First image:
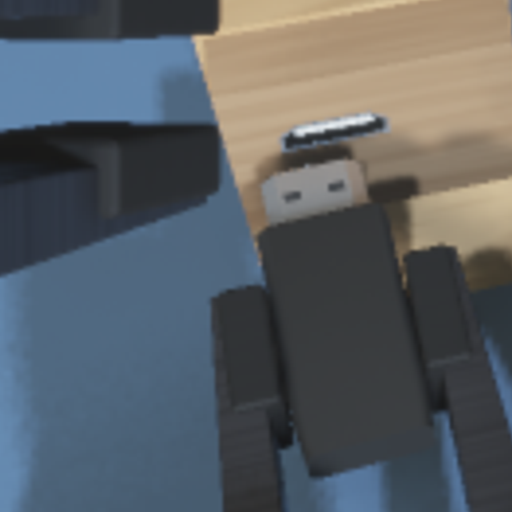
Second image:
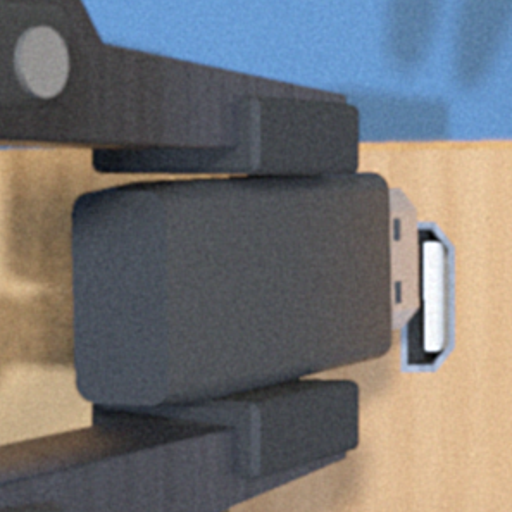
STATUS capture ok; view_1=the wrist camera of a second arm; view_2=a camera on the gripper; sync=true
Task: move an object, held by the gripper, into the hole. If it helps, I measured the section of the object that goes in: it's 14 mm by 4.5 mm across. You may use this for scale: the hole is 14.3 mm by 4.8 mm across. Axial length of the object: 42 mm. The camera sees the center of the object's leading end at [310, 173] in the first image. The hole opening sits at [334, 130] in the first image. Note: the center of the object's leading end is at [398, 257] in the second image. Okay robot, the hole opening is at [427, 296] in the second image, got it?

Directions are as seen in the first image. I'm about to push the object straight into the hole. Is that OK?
No. Tilt the object's rear end 3° to the left, pivoting on its leading end. Move the object 4.3 mm to the right. Then push it straight in.
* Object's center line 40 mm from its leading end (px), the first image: [367, 435]
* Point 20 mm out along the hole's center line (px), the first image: [355, 250]
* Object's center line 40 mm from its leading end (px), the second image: [140, 295]
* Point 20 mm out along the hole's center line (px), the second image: [328, 307]
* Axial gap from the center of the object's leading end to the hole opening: 6.5 mm
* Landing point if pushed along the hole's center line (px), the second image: [428, 255]
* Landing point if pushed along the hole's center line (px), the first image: [304, 135]
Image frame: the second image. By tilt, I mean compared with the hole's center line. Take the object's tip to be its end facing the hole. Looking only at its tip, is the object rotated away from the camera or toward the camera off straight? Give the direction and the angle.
Toward the camera, 2°
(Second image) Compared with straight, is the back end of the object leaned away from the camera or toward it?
Away from the camera
